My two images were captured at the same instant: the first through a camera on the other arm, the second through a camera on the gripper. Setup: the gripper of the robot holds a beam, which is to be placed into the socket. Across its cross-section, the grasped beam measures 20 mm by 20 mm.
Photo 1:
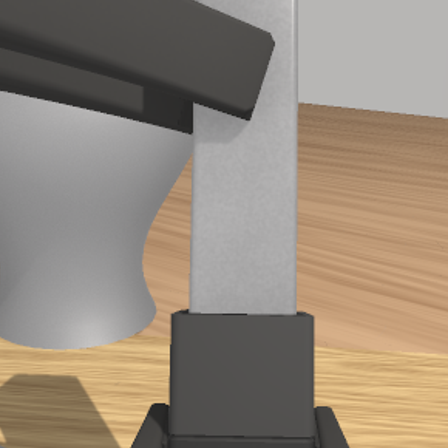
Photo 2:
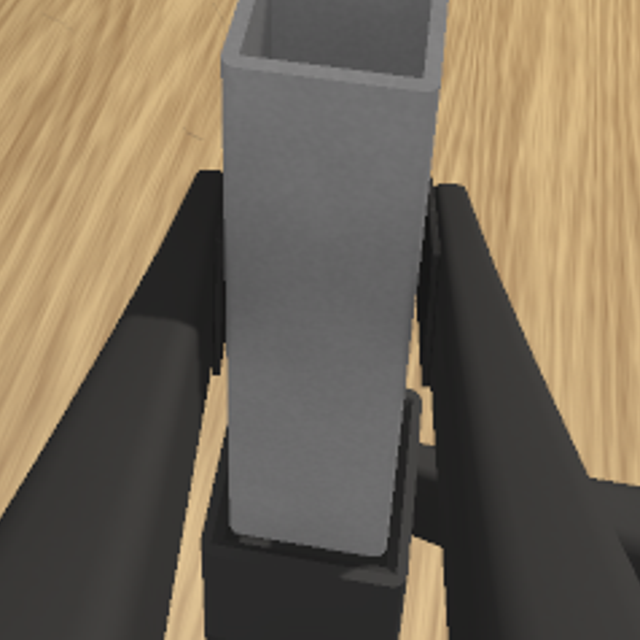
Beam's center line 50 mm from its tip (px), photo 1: (246,66)

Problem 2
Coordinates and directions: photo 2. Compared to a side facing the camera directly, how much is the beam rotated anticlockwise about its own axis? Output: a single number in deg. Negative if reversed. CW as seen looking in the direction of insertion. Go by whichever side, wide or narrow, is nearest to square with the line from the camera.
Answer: -5.7
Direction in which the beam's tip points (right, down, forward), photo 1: [-0.02, 0.99, -0.10]

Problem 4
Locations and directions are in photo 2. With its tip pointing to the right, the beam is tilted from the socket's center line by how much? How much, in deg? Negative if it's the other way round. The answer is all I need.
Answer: 0.0

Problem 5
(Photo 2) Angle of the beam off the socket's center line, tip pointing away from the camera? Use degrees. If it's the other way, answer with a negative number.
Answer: 0.0
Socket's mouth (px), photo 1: (242,312)
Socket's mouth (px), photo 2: (317,467)
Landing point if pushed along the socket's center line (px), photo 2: (318,467)
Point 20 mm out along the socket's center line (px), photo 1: (244,212)
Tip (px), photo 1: (242,311)
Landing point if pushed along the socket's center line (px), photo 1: (242,312)

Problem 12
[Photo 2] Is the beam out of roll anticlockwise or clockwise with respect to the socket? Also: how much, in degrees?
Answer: 0.0°

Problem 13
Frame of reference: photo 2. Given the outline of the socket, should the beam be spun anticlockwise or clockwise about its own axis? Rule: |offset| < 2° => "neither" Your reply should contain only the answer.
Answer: neither
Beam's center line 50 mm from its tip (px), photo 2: (331,211)
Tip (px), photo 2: (318,466)

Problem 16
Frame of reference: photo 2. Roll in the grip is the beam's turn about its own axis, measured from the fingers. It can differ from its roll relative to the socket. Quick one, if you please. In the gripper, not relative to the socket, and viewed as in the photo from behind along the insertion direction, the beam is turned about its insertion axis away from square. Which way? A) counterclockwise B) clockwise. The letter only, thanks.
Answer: B

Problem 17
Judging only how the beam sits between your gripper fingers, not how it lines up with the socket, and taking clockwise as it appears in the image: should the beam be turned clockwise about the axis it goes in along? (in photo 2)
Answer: No
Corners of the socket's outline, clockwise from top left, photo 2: (256,383), (402,406), (386,562), (223,534)
